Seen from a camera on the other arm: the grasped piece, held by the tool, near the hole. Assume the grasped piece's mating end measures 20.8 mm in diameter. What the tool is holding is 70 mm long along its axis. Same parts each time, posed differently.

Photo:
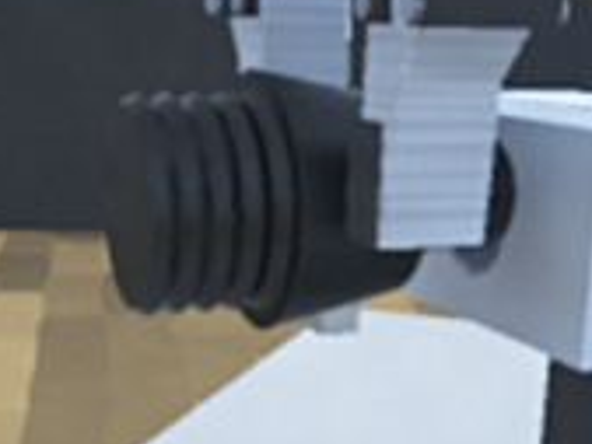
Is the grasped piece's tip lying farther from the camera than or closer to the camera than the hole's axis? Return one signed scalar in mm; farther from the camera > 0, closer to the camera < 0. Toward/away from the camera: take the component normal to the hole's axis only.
-7
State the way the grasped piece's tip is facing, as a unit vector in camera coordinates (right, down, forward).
[0.94, -0.09, 0.32]

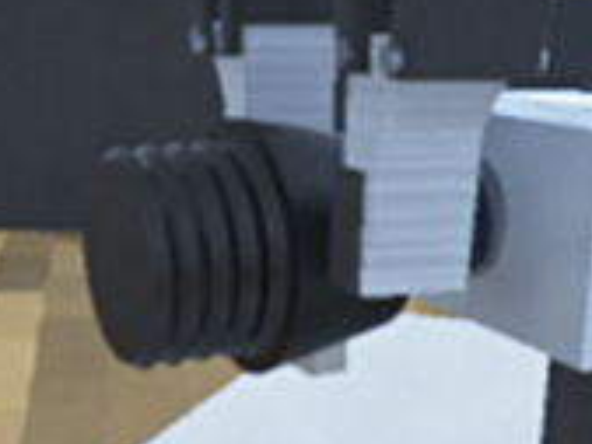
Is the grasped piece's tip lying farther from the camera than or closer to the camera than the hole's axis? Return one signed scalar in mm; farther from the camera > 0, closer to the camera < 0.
-2
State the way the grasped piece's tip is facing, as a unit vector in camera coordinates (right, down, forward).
[0.90, -0.15, 0.40]

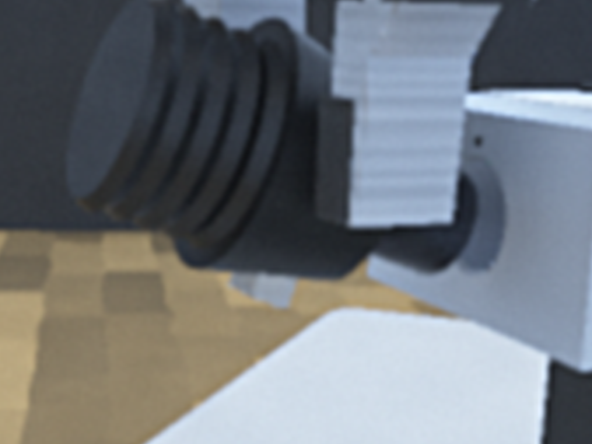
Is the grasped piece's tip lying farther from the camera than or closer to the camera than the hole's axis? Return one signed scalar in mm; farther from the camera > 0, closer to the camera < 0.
-2
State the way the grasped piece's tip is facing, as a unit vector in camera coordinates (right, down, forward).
[0.86, 0.24, 0.44]

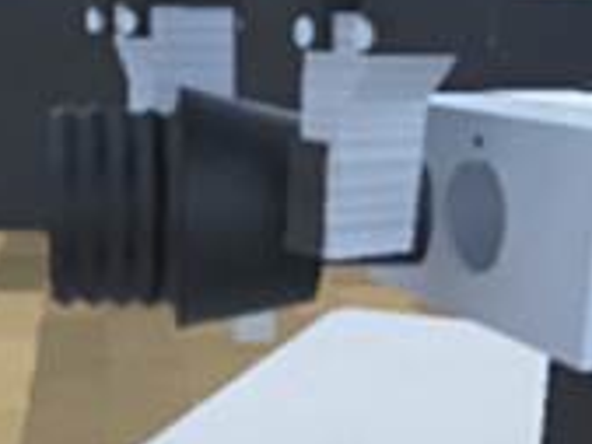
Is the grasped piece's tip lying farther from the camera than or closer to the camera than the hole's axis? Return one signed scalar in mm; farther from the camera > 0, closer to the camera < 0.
+3
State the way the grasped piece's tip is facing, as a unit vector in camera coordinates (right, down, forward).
[0.99, 0.00, 0.11]

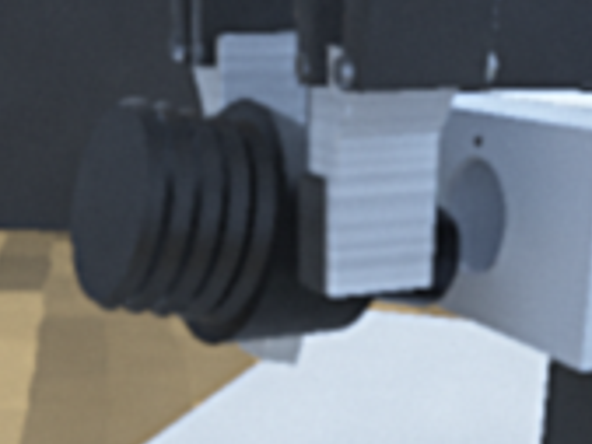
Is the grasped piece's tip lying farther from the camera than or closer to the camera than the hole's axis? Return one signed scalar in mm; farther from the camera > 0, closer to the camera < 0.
+11
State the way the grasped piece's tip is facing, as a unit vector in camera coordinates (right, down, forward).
[0.87, 0.09, 0.48]

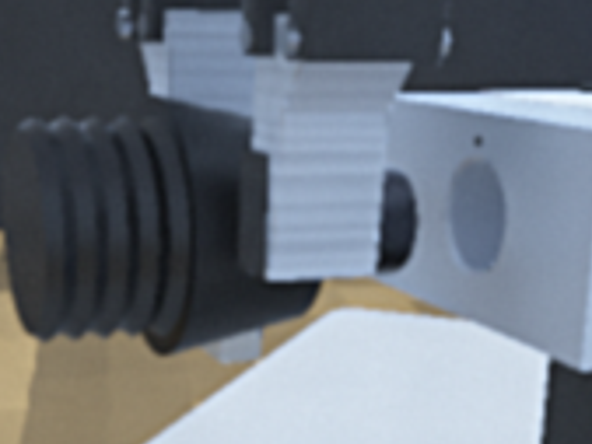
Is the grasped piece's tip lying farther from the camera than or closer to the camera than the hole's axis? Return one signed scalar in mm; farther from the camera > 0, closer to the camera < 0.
0
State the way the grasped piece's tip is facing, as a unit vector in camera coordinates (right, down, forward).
[0.93, -0.08, 0.36]

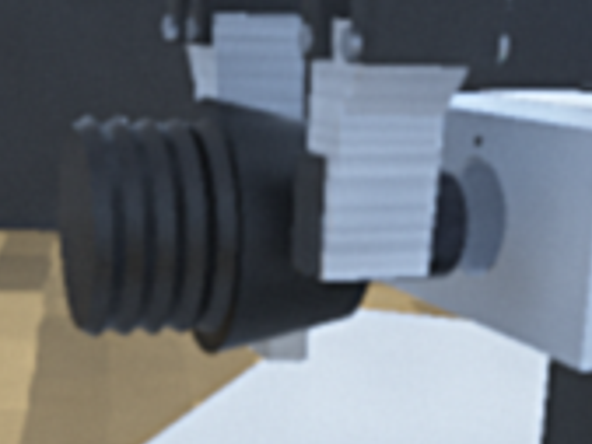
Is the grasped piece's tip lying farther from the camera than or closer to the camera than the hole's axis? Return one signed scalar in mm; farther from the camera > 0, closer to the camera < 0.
-3
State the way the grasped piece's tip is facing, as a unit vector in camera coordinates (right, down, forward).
[0.95, -0.05, 0.30]

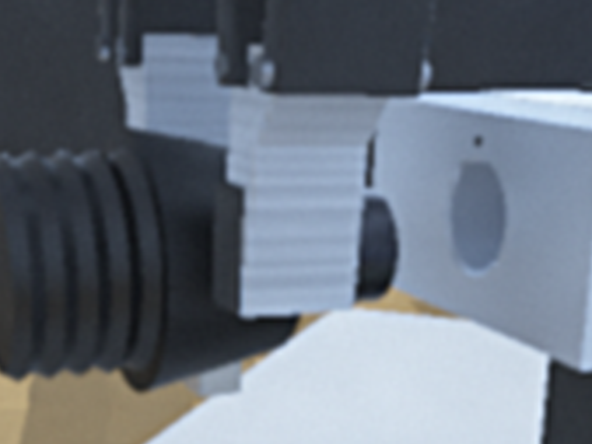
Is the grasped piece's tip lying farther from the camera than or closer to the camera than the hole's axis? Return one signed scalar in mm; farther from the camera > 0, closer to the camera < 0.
-5
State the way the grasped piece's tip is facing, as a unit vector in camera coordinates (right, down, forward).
[0.93, -0.10, 0.35]
